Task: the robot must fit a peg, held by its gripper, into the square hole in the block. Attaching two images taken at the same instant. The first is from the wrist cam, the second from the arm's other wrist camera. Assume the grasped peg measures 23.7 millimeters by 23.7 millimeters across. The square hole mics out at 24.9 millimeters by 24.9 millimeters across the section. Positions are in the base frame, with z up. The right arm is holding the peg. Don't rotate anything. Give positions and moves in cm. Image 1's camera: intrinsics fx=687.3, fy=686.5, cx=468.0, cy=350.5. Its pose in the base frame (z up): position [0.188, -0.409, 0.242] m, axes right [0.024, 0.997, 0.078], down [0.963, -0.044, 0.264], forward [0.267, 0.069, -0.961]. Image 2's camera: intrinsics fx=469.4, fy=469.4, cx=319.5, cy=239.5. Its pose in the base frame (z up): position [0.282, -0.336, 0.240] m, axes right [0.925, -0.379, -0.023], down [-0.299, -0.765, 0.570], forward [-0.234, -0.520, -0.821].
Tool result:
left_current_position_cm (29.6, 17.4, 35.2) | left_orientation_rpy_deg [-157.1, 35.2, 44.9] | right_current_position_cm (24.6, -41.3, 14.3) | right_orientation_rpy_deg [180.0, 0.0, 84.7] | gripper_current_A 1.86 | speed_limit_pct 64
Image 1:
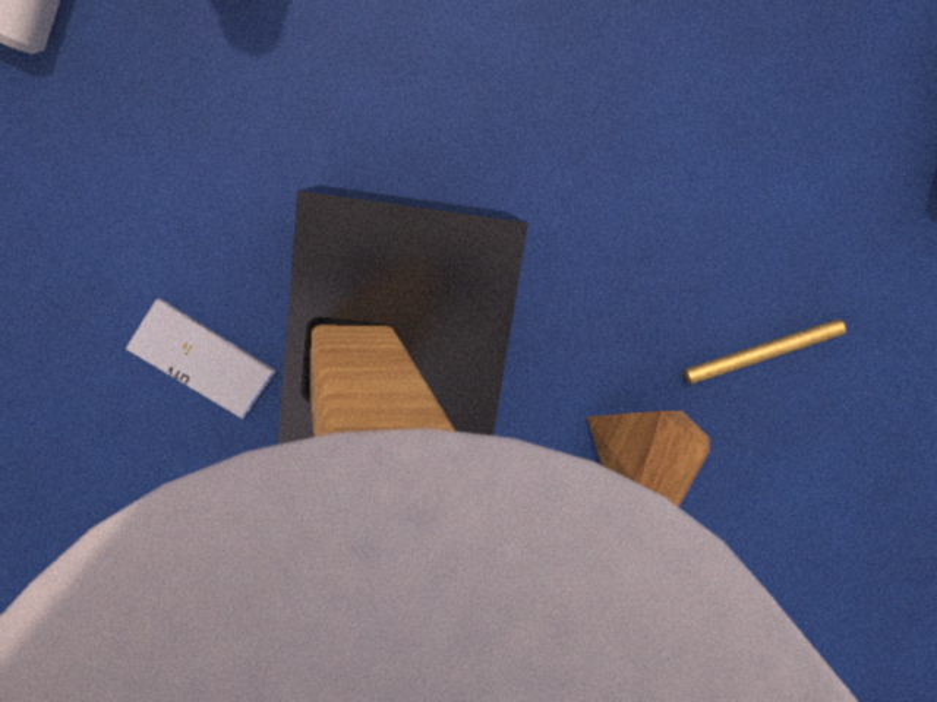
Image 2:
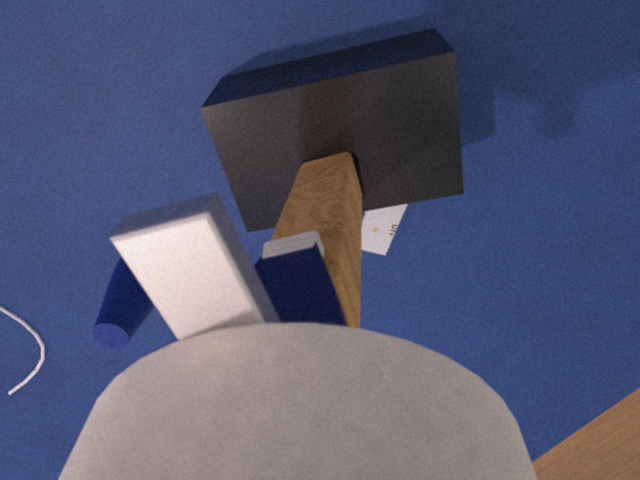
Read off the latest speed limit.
64%
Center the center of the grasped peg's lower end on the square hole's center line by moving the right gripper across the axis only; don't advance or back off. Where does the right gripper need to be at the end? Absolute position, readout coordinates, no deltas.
(24.6, -41.4, 14.3)
